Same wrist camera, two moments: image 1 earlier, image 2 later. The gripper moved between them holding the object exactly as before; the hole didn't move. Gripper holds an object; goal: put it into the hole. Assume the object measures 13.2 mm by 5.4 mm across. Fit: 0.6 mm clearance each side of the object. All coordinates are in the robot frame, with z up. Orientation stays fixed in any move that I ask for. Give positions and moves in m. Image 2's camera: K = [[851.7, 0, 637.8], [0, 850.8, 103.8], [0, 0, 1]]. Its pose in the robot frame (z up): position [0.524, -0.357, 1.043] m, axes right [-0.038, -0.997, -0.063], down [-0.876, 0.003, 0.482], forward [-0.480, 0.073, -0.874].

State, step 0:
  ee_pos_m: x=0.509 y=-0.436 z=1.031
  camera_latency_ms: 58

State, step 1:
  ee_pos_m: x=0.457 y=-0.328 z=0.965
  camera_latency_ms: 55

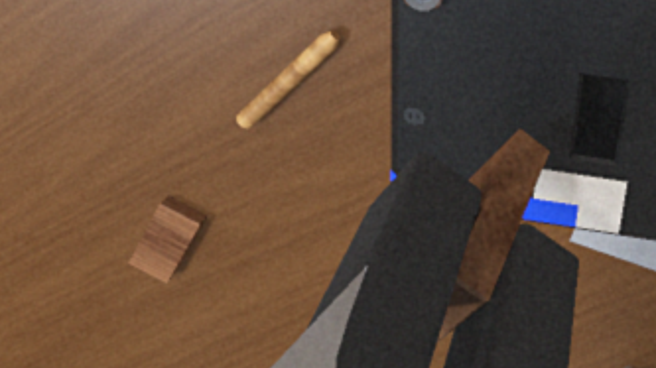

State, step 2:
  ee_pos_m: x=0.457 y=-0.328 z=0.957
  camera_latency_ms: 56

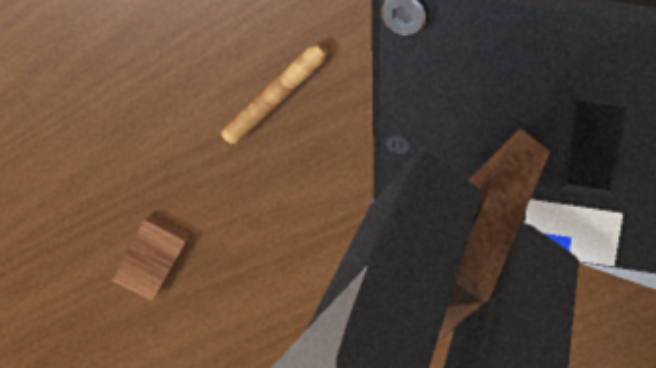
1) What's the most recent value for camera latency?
56 ms

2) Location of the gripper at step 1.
x=0.457 y=-0.328 z=0.965

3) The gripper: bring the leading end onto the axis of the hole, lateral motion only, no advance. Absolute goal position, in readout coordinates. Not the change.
x=0.458 y=-0.340 z=0.957

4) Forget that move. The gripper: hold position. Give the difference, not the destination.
x=0.000 y=0.000 z=0.000
